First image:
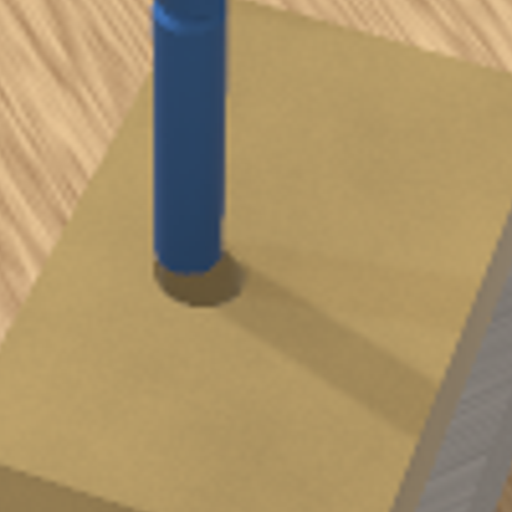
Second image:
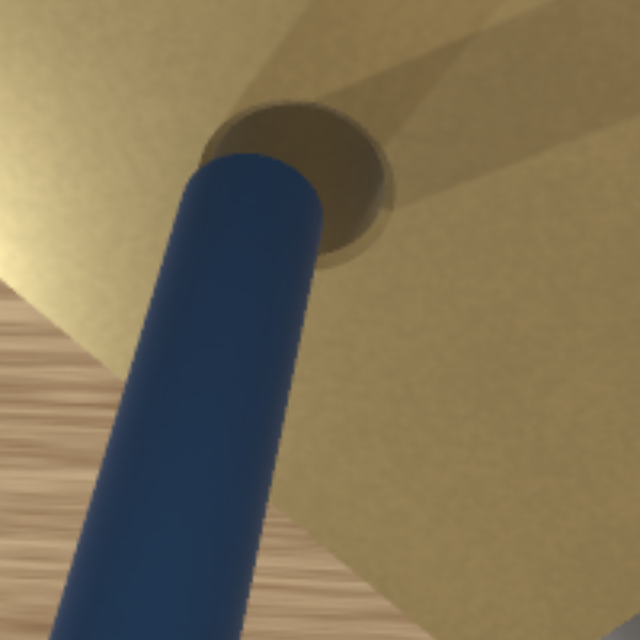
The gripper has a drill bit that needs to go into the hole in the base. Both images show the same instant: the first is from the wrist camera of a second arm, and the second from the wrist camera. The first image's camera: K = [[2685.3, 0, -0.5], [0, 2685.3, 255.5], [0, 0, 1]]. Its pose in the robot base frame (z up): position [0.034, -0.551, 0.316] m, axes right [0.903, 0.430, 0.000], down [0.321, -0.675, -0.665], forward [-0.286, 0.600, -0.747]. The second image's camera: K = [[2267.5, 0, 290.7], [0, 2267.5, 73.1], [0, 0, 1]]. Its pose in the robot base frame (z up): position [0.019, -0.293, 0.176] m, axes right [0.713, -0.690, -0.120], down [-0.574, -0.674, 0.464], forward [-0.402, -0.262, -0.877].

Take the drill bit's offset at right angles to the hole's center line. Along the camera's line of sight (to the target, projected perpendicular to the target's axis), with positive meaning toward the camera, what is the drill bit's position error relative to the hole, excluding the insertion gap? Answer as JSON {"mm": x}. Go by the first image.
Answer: {"mm": -2}
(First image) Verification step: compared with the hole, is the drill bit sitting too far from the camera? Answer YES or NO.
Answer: YES
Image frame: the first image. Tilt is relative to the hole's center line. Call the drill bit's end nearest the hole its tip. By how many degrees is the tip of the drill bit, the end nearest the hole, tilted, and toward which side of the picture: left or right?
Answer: 3° to the right
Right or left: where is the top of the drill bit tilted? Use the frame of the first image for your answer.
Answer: left
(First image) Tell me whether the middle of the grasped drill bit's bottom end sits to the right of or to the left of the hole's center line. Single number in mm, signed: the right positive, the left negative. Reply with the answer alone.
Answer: -2
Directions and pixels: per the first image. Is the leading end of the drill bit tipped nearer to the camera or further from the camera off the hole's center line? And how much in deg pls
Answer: further, 1°
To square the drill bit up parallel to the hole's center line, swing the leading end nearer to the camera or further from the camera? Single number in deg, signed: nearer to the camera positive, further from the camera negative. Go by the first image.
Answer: 1
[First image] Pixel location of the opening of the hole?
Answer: (201, 271)
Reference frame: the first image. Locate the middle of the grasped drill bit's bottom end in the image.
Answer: (188, 253)
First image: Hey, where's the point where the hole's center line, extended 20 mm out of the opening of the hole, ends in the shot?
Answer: (210, 164)
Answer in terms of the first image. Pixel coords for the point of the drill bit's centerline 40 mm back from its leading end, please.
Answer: (190, 30)
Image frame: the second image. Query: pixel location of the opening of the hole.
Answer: (295, 187)
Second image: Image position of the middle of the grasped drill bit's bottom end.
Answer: (253, 206)
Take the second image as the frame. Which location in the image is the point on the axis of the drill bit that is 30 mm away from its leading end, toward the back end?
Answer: (170, 540)
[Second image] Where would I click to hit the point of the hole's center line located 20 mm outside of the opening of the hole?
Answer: (251, 376)
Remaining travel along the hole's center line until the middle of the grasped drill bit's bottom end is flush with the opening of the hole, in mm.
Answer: 1 mm
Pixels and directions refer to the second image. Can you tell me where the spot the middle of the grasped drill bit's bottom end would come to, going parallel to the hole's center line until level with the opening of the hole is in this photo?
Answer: (256, 195)
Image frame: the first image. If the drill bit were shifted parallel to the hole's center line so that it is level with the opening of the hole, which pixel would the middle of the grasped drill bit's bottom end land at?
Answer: (188, 260)
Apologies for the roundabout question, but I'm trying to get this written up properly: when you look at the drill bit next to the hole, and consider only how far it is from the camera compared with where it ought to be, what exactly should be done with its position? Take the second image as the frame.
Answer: Move it closer to the camera
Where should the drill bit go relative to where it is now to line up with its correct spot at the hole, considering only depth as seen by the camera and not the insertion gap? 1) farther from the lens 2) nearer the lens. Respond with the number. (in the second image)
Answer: 2
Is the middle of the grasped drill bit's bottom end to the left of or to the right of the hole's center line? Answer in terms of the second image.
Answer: left
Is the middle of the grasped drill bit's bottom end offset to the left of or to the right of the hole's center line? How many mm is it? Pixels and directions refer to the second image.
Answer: left, 2 mm
